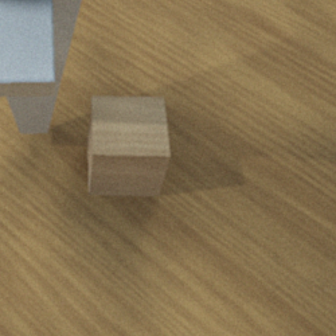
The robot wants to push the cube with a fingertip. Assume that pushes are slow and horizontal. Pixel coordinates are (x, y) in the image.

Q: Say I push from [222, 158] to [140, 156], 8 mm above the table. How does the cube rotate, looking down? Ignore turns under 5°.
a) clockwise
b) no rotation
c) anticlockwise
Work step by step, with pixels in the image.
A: In the image, it goes mostly left.
The center of mass is at [125, 146]. Projected to the push's height, it's at [124, 155].
The push's line passes through the center of mass.
Pushing left, through the center of mass, slides it with almost no turn.
Answer: b
